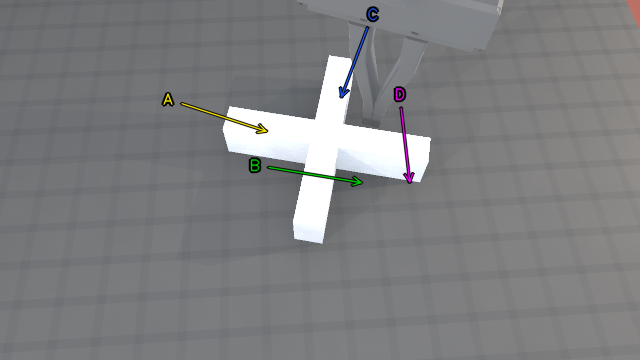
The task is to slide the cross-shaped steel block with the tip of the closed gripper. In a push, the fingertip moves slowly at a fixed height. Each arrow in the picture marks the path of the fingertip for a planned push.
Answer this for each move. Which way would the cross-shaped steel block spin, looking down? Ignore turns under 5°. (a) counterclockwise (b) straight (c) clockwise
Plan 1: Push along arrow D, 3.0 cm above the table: c
